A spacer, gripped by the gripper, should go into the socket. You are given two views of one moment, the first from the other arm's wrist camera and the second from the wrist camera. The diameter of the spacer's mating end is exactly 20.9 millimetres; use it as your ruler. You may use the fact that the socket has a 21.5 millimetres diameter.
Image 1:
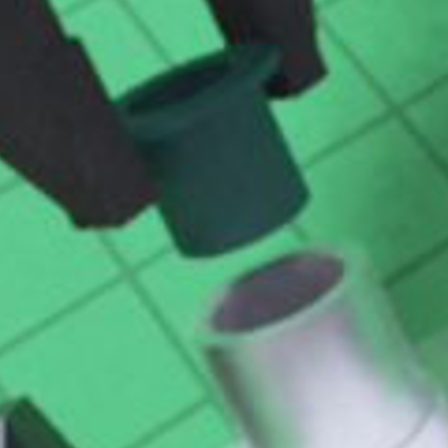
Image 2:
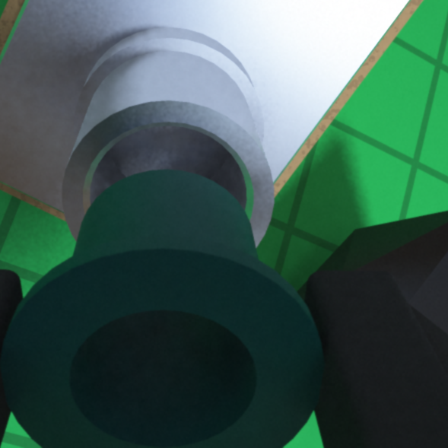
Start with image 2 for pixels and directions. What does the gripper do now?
It's lined up and straight, so slide it straight in.
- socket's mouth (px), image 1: x=275, y=289
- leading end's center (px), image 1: x=244, y=221
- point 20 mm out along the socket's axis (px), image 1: x=219, y=172
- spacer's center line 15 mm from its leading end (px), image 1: x=200, y=130
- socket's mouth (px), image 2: x=168, y=203
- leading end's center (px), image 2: x=166, y=248
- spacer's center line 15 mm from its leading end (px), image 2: x=164, y=332
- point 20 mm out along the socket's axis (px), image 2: x=167, y=290
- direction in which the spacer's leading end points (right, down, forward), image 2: [-0.02, -0.50, 0.87]
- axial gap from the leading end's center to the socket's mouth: 12 mm
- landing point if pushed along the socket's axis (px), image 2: x=167, y=203
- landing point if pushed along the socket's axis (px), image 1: x=276, y=288
